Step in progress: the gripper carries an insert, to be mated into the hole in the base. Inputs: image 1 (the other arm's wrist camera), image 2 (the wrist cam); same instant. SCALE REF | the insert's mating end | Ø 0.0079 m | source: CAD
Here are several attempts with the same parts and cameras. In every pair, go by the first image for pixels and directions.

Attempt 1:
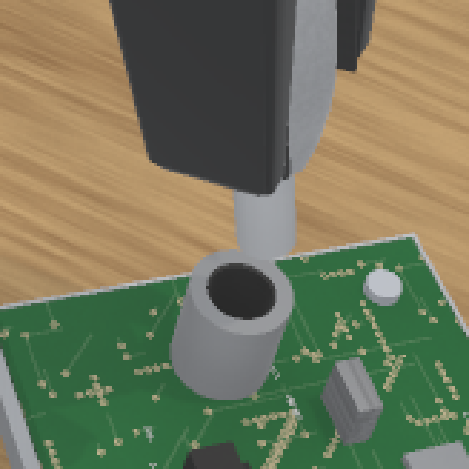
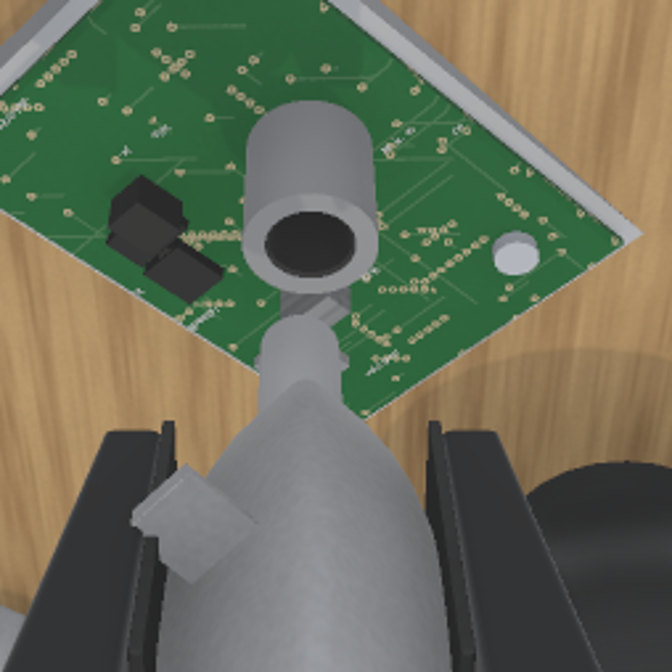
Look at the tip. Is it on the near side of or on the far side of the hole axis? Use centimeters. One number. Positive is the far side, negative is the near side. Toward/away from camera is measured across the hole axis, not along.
-0.14

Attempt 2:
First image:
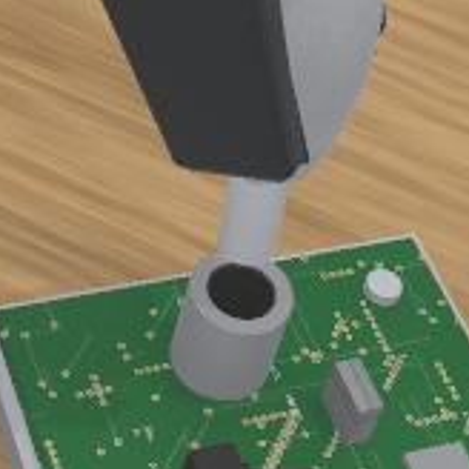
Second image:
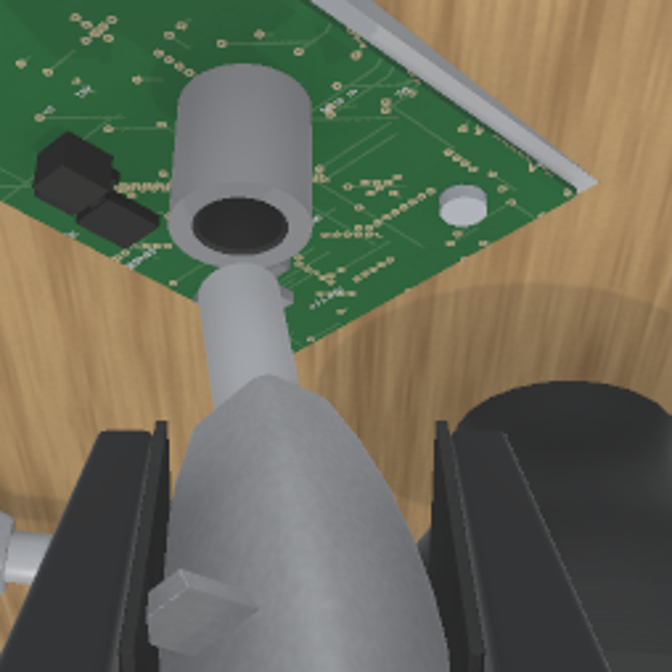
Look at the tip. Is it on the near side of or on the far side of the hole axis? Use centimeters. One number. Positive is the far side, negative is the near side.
0.03

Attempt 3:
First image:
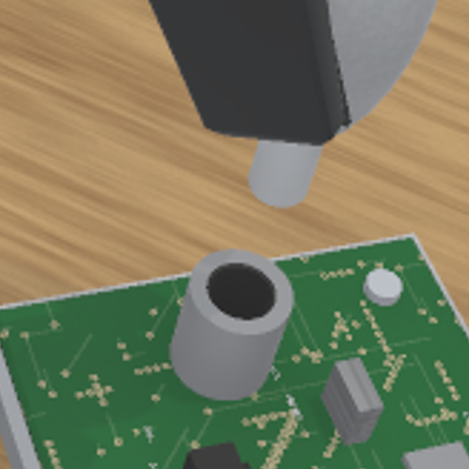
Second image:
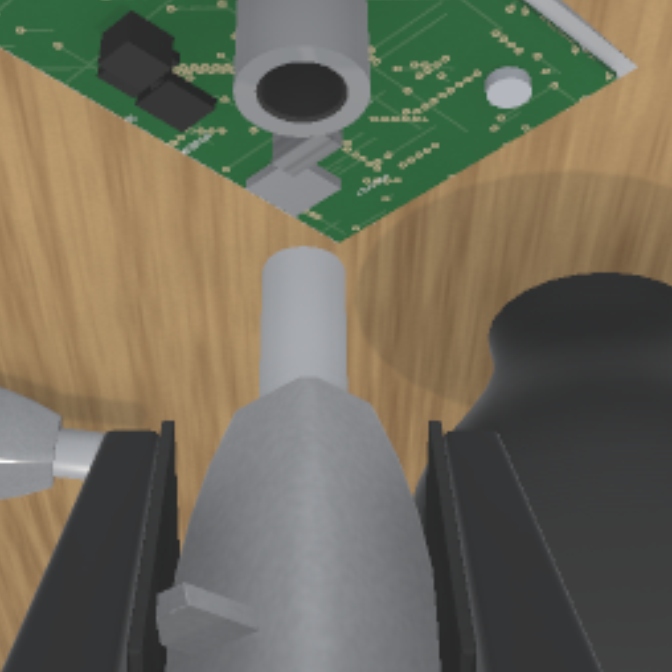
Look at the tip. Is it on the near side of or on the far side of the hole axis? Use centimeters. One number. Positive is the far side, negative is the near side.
0.02

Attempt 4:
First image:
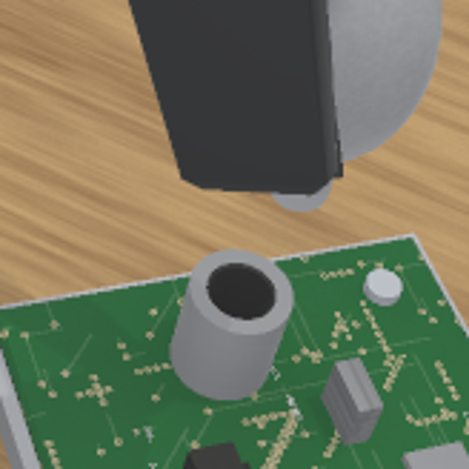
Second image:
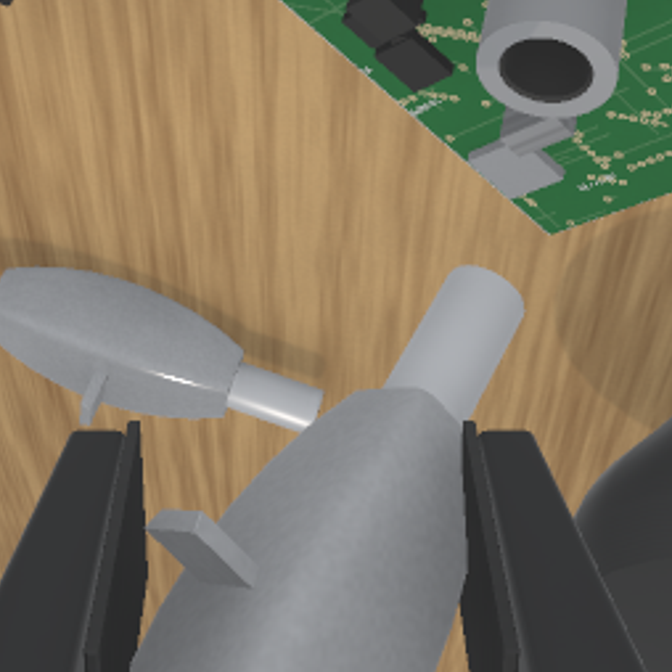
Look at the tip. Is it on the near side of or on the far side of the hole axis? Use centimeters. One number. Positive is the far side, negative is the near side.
-0.23

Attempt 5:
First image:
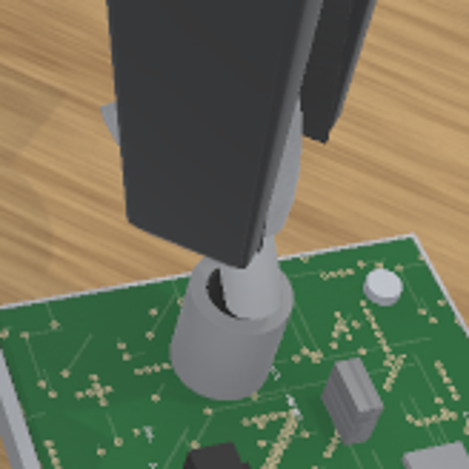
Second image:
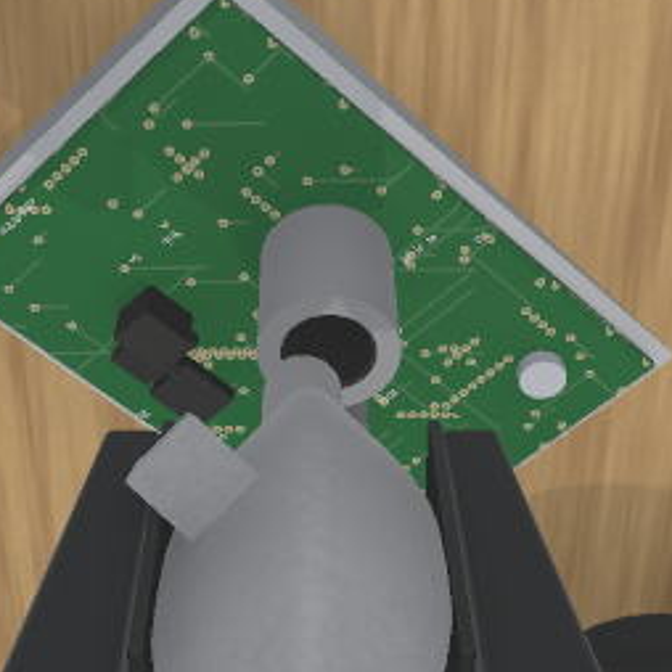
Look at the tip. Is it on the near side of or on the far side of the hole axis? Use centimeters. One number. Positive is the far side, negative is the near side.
-0.31

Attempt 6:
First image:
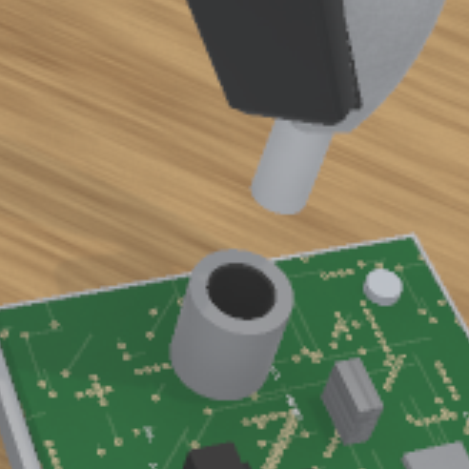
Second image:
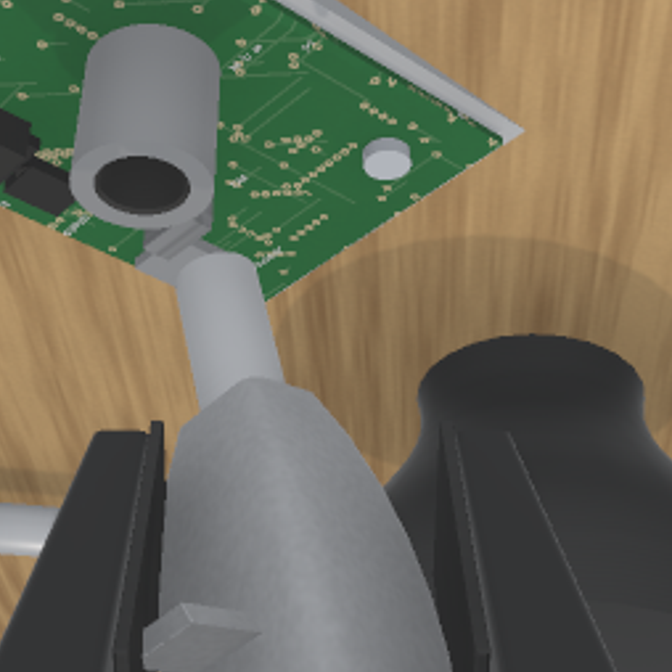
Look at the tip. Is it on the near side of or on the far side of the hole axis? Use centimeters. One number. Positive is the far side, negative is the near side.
0.81
